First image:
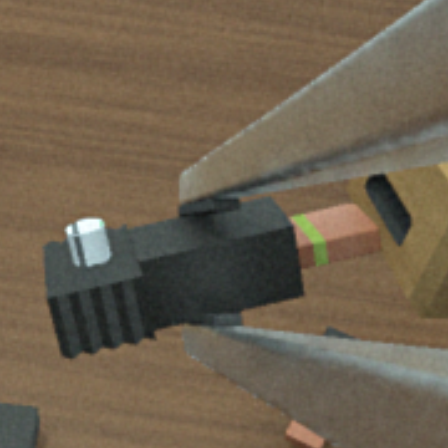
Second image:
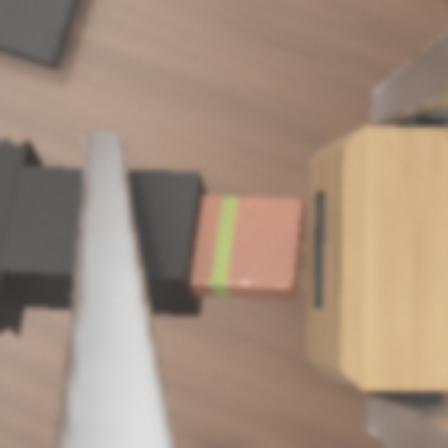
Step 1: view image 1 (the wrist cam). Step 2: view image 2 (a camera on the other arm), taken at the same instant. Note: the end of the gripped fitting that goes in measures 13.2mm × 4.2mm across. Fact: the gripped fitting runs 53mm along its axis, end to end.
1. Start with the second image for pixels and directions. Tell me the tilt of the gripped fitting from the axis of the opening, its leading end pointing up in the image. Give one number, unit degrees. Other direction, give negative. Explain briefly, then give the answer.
Leading end at [298, 249]
30 mm back along its center line: [79, 240]
If it were straight, that would be at [68, 246]
The difference has a component of 5.9 px up in the image
At about 7.59 px/mm, that's 5.9 / 7.59 = 0.8 mm
Its tail end leans asin(0.8 / 30) = 2° that way, so its leading end points down in the image
Answer: -2

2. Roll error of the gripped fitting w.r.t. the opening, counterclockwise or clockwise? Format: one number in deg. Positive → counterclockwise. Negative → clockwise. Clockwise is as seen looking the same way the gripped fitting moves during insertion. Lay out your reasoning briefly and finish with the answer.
Across its leading end, its midline runs from [294, 293] to [303, 207]
Matched to the opening, that would run from [296, 297] to [301, 201]
So it's rolled about 25° counterclockwise
Answer: 25

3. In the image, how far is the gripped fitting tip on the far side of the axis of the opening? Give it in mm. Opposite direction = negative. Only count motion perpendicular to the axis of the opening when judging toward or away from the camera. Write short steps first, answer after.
The second image: leading end at [298, 249], opening at [318, 249]
The first image: leading end at [367, 226], opening at [387, 203]
Let g be the gap along the axis, d the offset away from the second image's camera, and s the offset downward in the second image
s ≈ 0.0 mm
In the second image it looks 2.6 mm out along the axis: 0.98 g + 0.21 d = 2.6
In the first image it looks 3.6 mm across the axis (down is positive): 0.73 d + 0.68 s = 3.6
Solving: g = 1.6 mm, d = 4.9 mm
Answer: 4.9

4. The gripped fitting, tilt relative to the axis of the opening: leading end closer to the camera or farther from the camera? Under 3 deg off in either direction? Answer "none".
Closer

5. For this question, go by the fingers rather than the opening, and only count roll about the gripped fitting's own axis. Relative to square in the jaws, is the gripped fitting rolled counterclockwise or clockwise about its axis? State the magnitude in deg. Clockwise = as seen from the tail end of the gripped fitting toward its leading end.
Clockwise, 22 deg
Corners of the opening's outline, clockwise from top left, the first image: [375, 159], [414, 220], [399, 249], [363, 187]
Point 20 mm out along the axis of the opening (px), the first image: [270, 205]
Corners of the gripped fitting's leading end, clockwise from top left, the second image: [301, 200], [304, 214], [295, 299], [292, 286]
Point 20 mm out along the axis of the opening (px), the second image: [162, 247]
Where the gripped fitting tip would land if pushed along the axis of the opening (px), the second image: [311, 249]
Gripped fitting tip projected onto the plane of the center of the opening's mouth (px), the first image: [376, 225]

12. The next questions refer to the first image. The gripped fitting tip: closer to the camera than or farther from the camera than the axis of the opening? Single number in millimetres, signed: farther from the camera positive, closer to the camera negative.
3.4

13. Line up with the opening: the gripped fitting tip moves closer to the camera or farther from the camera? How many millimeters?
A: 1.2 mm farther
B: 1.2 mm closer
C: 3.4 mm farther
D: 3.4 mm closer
D
